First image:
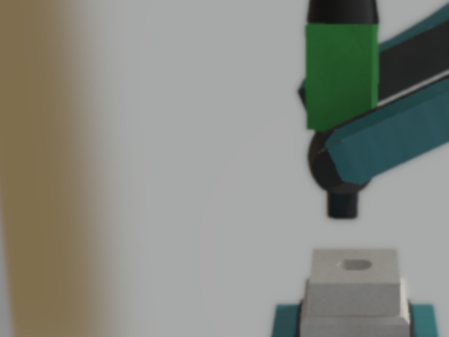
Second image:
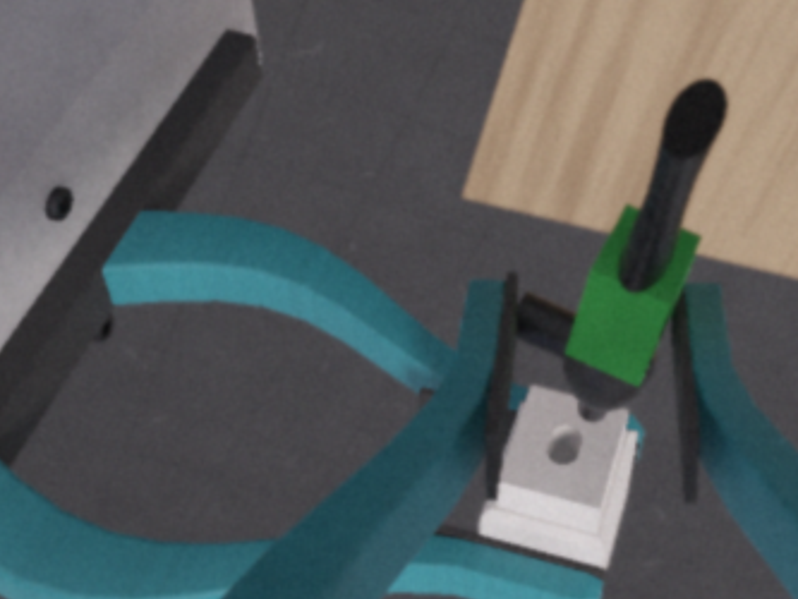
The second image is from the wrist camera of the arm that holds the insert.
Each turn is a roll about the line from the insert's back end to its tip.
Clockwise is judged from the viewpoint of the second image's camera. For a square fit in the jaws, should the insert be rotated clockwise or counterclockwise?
Counterclockwise
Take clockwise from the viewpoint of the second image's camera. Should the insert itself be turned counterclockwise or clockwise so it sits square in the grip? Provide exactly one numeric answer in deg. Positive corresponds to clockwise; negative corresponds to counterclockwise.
-22
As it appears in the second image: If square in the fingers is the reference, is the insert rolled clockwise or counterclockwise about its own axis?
Clockwise
